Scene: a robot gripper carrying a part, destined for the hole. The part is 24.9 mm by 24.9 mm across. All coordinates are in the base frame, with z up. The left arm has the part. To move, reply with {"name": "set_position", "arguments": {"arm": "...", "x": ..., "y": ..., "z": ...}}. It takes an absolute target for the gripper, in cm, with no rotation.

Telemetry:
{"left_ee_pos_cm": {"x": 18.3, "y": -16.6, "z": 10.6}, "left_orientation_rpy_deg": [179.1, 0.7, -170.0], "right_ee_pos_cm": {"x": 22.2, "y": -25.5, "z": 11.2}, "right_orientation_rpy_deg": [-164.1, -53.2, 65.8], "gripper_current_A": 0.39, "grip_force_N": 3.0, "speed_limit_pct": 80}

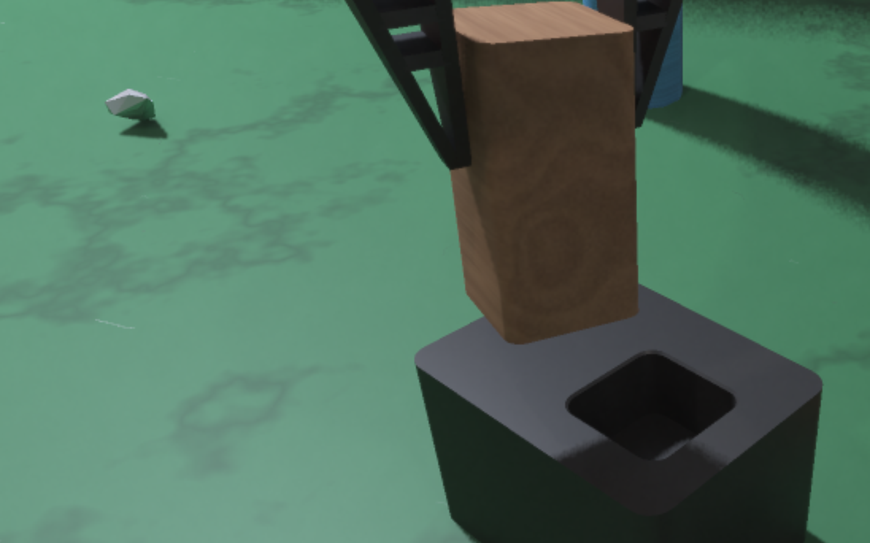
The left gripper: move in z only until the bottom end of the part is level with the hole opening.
{"name": "set_position", "arguments": {"arm": "left", "x": 18.3, "y": -16.6, "z": 7.7}}

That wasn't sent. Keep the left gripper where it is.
{"name": "set_position", "arguments": {"arm": "left", "x": 18.3, "y": -16.6, "z": 10.6}}

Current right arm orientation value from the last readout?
[-164.1, -53.2, 65.8]
